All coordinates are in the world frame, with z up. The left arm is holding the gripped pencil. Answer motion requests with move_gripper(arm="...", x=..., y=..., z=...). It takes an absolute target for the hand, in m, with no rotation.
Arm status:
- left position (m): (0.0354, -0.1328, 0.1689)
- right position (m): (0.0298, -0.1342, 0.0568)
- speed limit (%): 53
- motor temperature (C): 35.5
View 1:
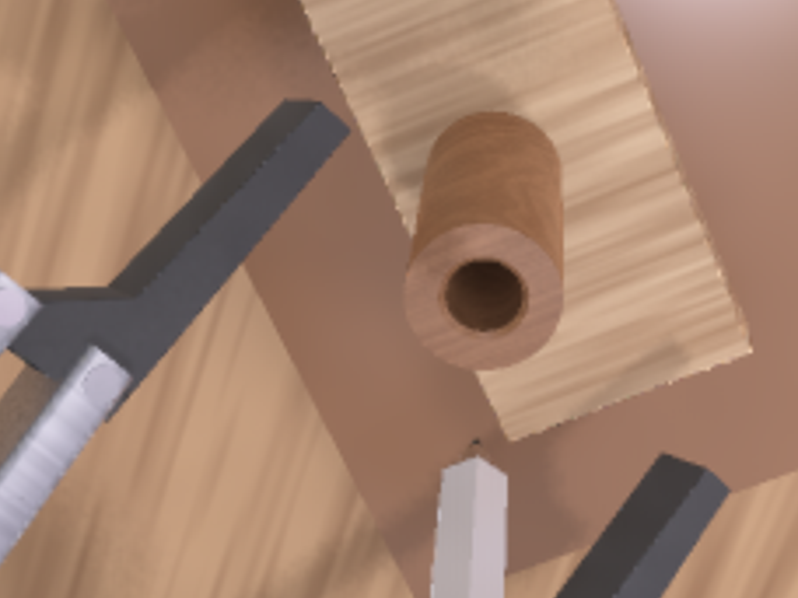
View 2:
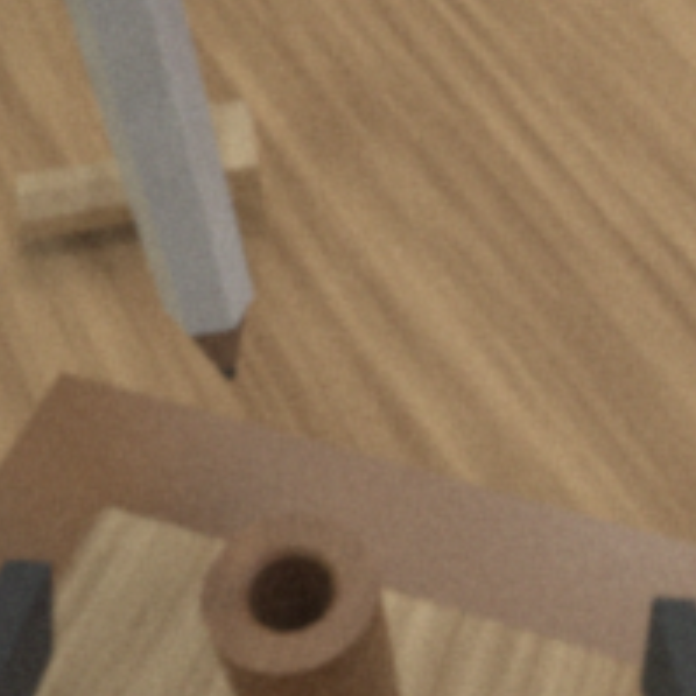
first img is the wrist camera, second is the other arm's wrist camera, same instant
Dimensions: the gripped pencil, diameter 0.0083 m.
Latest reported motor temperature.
35.5 C
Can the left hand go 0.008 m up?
move_gripper(arm="left", x=0.0354, y=-0.1328, z=0.1769)
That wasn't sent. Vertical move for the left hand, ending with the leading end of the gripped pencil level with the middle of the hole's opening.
move_gripper(arm="left", x=0.0354, y=-0.1328, z=0.1267)
